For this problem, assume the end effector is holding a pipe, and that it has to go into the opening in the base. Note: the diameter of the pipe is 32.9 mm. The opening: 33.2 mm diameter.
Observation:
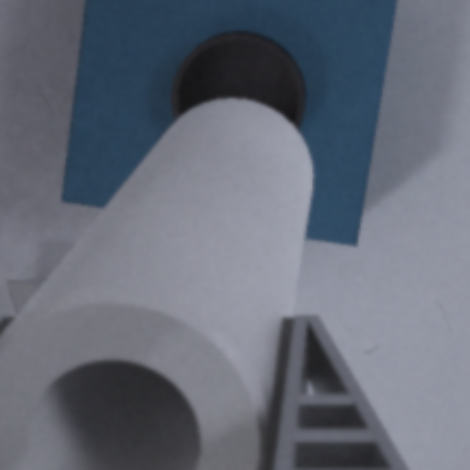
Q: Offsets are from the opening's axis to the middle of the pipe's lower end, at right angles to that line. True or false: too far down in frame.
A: True
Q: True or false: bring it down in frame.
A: False
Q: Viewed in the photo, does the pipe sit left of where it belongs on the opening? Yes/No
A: No
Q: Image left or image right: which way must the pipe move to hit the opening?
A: Image left
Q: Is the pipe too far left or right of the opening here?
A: right
